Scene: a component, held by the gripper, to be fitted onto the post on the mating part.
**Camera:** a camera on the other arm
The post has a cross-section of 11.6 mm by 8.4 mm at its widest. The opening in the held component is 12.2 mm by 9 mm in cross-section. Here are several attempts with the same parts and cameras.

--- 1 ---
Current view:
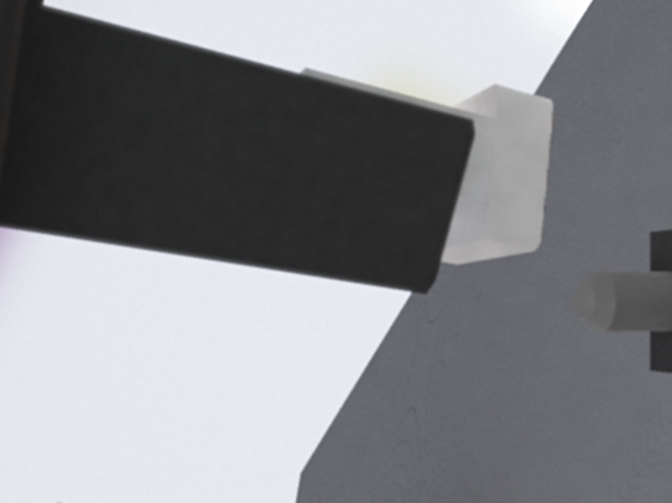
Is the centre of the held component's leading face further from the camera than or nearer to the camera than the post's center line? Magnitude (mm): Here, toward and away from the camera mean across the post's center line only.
1.5 mm further
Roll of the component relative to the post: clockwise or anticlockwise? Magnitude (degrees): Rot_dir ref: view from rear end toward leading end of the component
3° anticlockwise
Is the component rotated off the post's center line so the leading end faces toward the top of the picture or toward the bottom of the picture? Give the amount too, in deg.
9° down
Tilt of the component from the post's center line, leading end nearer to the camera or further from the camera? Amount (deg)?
12° further
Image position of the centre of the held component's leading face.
(500, 188)
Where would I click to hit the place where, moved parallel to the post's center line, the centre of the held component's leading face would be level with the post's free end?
(582, 190)
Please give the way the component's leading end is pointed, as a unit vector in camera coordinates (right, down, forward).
[0.89, 0.14, 0.42]

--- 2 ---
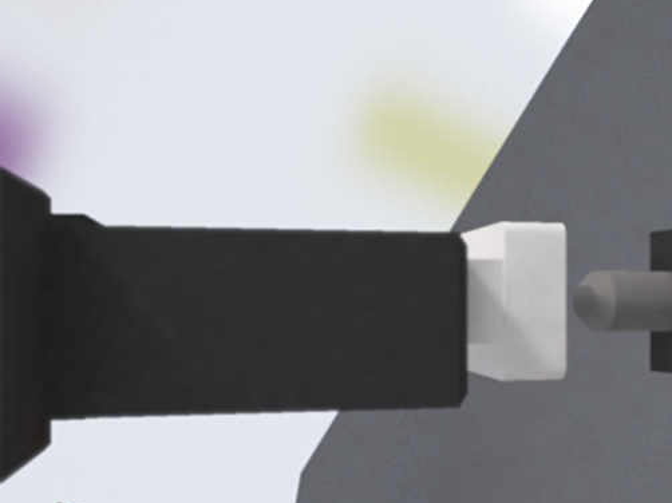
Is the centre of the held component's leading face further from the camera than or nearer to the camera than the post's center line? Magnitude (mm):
0.0 mm
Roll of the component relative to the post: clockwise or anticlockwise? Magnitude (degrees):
0°
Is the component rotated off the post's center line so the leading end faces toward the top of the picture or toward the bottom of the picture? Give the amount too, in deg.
0°
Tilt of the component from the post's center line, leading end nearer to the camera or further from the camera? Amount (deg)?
0°
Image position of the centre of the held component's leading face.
(535, 301)
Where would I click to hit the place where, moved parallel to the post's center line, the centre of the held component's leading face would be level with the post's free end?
(583, 301)
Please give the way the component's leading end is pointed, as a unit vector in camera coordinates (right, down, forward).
[0.98, 0.00, 0.21]

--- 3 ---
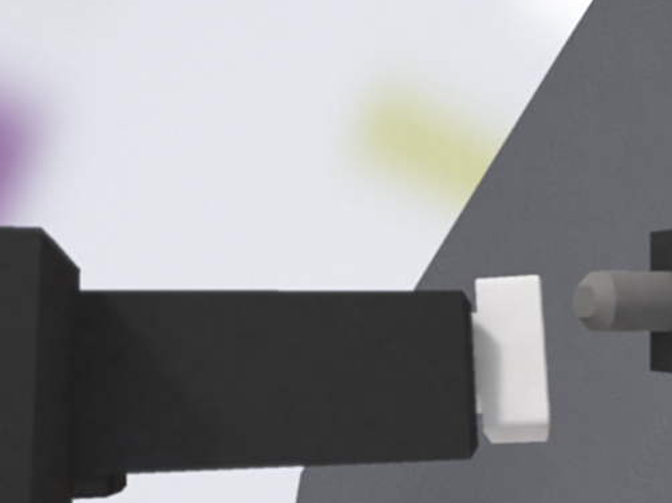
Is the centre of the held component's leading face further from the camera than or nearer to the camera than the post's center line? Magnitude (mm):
0.5 mm nearer
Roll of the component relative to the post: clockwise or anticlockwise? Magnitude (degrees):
14° anticlockwise
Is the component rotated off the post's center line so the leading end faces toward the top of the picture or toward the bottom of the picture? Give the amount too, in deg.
3° up
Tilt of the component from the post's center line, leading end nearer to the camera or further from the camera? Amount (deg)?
20° nearer
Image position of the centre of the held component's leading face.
(544, 363)
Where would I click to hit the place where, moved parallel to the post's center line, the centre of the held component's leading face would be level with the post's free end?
(586, 362)
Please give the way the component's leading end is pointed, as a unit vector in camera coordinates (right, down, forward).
[0.99, -0.06, -0.13]

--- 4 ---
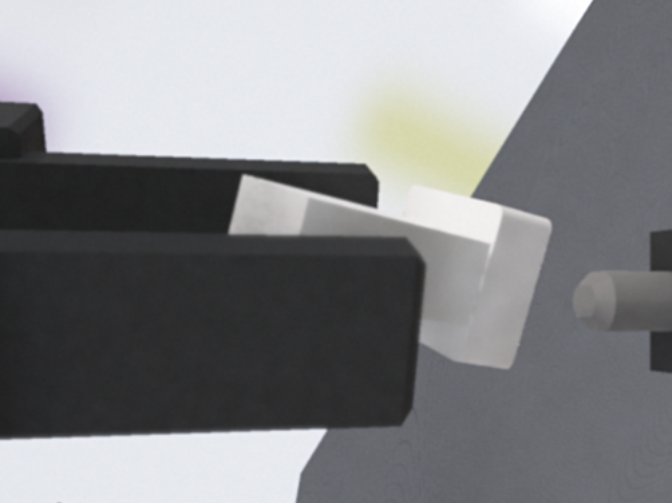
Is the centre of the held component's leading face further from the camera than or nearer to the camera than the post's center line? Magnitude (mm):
0.3 mm further
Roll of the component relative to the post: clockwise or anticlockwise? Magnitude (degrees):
12° clockwise
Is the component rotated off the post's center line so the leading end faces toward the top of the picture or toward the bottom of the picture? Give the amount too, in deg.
10° down
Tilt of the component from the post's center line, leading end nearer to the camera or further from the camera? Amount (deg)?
20° further
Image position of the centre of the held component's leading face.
(482, 278)
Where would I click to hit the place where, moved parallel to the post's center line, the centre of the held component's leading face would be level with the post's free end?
(583, 278)
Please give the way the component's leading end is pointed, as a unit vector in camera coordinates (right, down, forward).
[0.83, 0.16, 0.53]
